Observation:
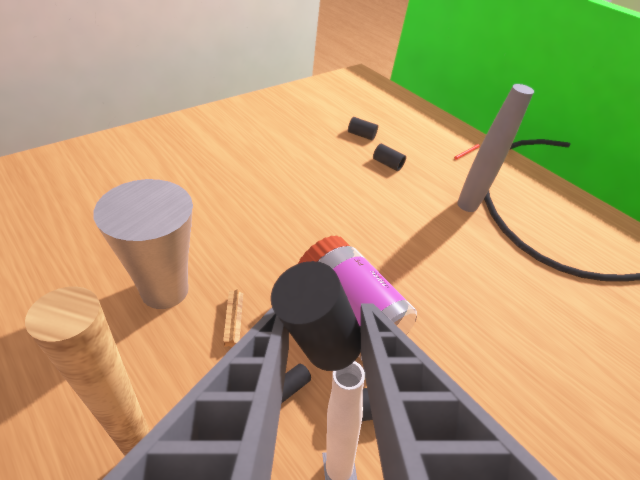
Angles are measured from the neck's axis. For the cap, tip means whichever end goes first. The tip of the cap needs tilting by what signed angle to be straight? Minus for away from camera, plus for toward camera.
+6°

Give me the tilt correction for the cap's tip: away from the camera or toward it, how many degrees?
Toward the camera, 6°

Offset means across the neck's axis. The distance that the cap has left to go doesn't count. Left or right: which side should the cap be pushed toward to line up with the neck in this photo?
right

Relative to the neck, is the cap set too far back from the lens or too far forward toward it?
Too far forward toward the lens, 4.5 mm.

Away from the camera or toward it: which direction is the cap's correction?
Away from the camera.

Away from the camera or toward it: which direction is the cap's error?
Toward the camera.

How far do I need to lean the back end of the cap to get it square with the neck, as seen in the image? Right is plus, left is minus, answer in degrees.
15°
